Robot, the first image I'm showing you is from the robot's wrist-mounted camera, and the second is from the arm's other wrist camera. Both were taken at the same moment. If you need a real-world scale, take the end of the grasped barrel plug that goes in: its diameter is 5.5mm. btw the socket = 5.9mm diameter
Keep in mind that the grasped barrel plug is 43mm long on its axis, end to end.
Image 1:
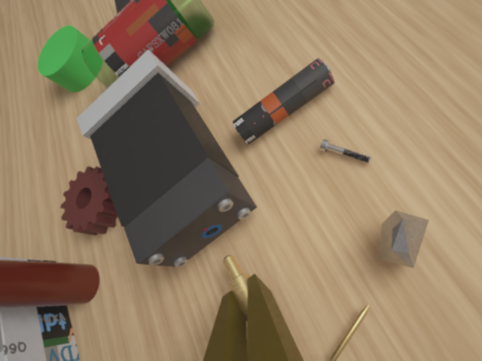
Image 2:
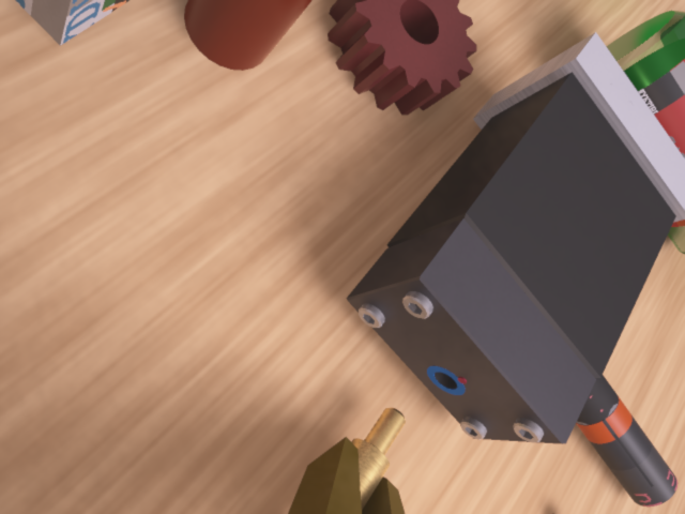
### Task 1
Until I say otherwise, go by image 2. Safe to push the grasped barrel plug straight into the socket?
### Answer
Not yet. Shift the grasped barrel plug 5 mm right and 5 mm to the near side. Then guide it straight in.
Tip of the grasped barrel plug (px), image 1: [227, 257]
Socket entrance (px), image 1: [212, 231]
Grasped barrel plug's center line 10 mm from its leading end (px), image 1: [237, 277]
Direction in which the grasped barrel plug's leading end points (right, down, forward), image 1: [-0.46, -0.73, 0.50]
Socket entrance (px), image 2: [445, 380]
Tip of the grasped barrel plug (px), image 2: [396, 413]
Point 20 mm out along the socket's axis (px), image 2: [400, 452]
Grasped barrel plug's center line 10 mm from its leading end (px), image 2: [373, 449]
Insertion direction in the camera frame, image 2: [0.57, -0.65, 0.50]
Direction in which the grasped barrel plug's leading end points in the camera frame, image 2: [0.56, -0.65, 0.51]
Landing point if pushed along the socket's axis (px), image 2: [421, 375]
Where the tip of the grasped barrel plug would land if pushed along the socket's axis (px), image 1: [216, 236]
